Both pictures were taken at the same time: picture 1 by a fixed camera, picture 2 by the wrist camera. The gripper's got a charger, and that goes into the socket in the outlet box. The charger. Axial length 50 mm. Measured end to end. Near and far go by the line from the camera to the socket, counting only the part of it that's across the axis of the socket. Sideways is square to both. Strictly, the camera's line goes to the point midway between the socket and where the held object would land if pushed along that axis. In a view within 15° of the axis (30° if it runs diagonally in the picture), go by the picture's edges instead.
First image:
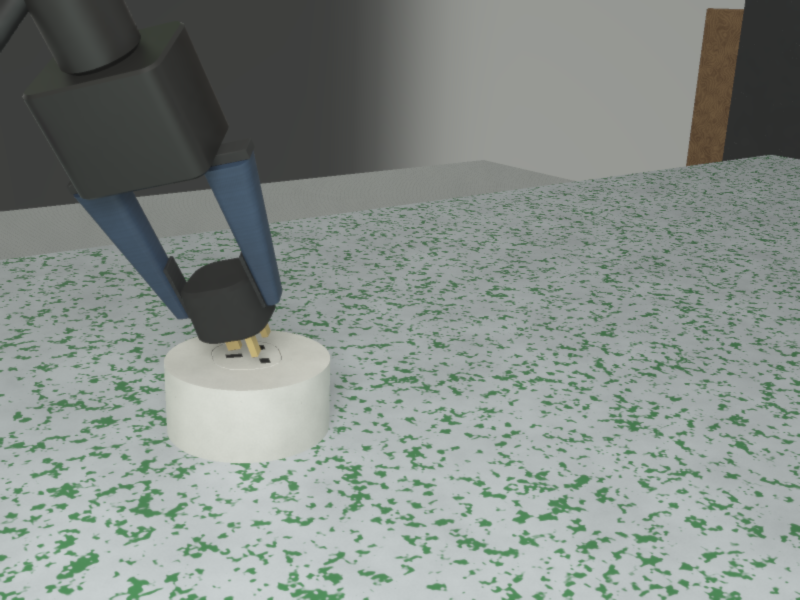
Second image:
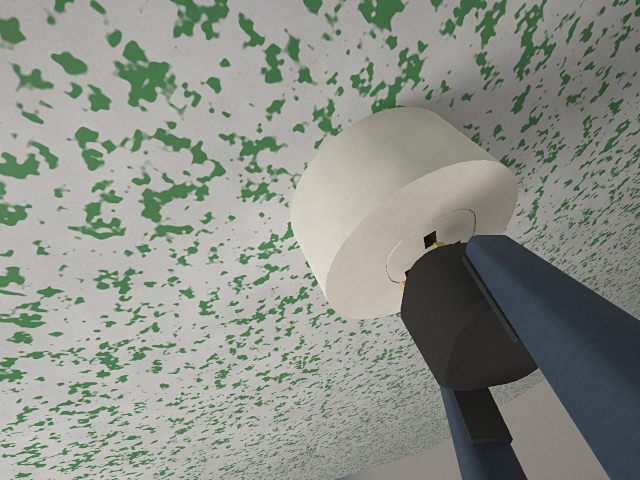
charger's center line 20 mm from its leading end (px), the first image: (236, 318)
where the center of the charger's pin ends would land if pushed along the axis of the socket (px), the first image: (247, 357)
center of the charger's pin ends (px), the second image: (432, 263)
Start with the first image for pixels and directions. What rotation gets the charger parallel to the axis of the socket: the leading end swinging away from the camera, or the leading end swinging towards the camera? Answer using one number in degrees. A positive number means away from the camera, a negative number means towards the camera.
-6.6
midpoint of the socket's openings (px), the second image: (431, 248)
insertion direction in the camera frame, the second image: [-0.38, -0.69, 0.62]
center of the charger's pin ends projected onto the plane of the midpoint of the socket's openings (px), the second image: (424, 252)
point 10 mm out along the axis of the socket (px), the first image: (246, 339)
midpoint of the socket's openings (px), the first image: (246, 355)
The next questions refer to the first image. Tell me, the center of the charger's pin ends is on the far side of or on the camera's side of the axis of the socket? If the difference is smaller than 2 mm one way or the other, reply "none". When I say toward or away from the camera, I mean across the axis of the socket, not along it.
camera's side
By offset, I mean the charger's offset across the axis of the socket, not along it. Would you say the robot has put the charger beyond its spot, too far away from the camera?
No
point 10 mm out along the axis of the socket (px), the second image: (444, 264)
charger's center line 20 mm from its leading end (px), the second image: (456, 291)
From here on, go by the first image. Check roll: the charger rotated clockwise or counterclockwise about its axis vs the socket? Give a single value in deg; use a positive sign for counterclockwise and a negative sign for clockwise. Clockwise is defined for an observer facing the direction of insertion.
-25.4
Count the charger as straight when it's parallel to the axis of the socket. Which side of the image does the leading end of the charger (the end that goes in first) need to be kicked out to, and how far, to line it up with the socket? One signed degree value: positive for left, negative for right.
17.6°
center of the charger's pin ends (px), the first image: (247, 346)
